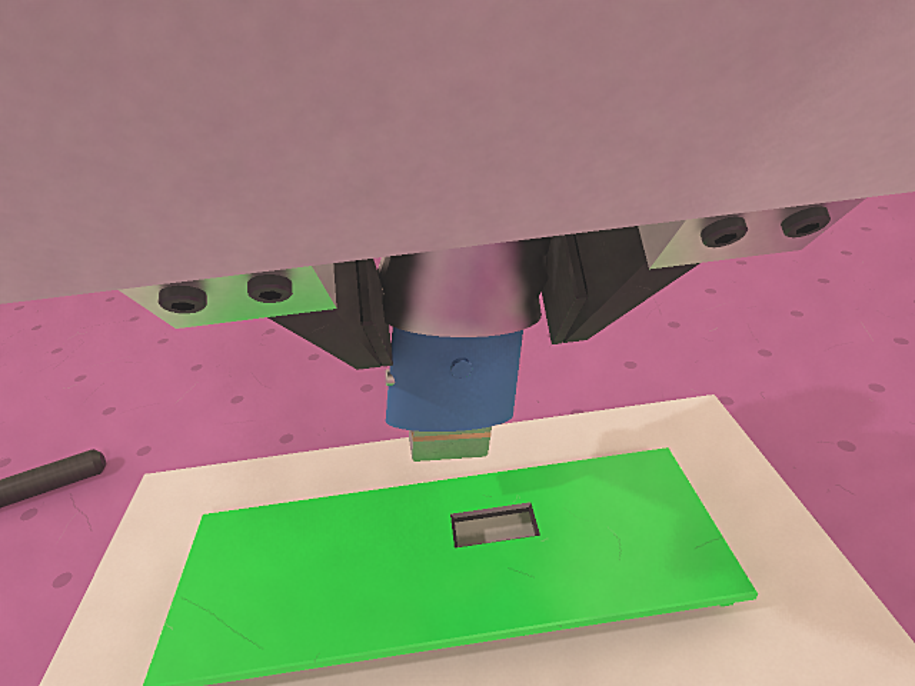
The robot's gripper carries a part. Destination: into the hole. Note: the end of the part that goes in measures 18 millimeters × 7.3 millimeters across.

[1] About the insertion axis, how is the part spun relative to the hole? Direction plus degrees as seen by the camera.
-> CCW 4°
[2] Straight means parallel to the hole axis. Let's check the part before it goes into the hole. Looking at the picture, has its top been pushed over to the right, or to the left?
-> Right
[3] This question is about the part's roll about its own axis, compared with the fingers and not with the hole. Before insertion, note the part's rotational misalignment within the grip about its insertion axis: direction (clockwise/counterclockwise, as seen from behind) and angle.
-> Counterclockwise, 5°
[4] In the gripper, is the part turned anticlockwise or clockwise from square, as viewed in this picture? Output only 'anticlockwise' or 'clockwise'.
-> anticlockwise
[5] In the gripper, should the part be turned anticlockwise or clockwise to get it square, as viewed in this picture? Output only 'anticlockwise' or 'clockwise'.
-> clockwise
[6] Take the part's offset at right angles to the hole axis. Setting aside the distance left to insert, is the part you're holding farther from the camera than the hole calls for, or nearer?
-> Farther
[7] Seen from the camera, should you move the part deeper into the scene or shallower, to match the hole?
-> Shallower
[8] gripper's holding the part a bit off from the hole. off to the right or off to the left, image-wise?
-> to the left
